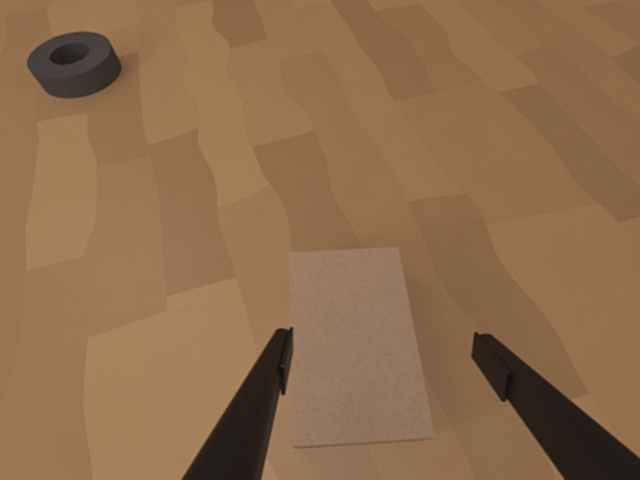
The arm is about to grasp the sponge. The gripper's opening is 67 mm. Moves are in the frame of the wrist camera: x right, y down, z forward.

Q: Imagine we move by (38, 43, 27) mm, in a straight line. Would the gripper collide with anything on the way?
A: Yes

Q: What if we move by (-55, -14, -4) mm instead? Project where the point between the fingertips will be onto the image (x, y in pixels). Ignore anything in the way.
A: (233, 306)

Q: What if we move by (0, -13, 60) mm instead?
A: (363, 286)

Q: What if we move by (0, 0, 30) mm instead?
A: (370, 323)
